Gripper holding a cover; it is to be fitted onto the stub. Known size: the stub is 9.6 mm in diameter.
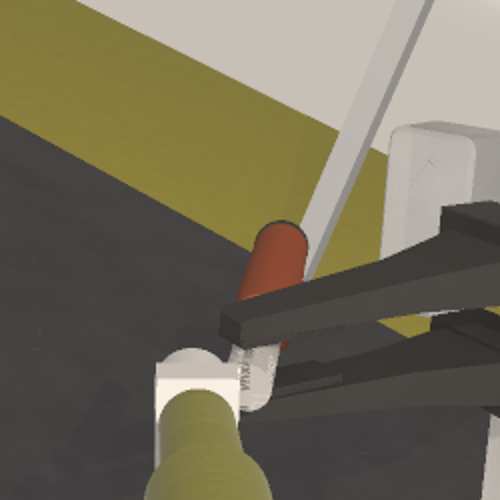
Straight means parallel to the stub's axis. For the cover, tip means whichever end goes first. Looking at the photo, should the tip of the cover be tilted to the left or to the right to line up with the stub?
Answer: To the right.
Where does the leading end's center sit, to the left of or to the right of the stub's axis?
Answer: Left
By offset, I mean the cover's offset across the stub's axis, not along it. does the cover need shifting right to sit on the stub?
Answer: yes
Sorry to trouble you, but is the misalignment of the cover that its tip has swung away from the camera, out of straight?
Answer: Yes
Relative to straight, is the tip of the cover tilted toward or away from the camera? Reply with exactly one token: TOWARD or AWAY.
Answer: AWAY
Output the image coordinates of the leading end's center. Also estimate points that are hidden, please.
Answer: [191, 383]
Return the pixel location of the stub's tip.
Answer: [246, 387]
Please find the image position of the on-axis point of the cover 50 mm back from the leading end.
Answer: [206, 492]
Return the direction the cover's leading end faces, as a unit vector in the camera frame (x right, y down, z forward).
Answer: [-0.10, -0.22, 0.97]
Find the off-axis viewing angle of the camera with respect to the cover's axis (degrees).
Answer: 18°
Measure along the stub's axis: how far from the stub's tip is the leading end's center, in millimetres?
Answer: 1 mm
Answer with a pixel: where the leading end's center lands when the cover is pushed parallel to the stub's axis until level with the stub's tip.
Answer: [192, 380]
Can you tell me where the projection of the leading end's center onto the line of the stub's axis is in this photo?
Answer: [245, 390]
